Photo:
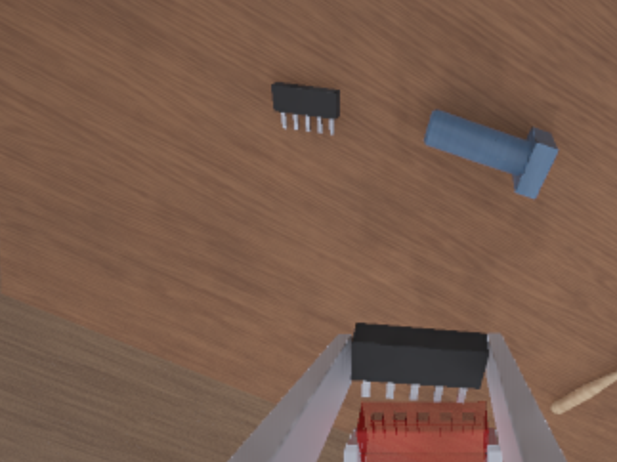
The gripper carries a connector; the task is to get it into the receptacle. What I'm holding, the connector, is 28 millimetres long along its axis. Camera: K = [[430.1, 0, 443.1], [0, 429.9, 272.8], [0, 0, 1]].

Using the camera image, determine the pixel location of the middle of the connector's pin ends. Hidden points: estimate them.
[413, 397]
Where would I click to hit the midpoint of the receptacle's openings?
[422, 415]
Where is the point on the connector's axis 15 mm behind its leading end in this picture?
[417, 366]
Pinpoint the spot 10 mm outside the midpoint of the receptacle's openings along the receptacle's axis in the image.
[421, 396]
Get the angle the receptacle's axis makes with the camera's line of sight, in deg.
37.5
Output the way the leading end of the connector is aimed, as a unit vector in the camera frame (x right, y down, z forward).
[-0.13, 0.82, 0.56]
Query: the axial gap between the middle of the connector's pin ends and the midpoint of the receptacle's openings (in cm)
0.84
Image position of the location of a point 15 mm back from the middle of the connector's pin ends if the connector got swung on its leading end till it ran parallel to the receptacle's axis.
[411, 366]
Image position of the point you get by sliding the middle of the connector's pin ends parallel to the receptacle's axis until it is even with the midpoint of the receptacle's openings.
[414, 413]
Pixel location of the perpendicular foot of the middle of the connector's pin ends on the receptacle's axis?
[422, 399]
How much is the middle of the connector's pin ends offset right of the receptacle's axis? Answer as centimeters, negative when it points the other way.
-0.29
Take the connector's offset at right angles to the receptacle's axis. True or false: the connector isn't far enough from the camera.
False
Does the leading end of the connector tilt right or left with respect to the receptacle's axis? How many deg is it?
8.1 degrees left
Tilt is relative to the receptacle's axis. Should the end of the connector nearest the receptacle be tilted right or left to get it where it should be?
right
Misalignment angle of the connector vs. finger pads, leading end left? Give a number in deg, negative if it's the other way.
8.2
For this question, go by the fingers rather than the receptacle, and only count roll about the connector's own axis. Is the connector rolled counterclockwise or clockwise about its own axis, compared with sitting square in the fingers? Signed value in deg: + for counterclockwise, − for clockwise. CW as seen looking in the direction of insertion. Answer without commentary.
1.8
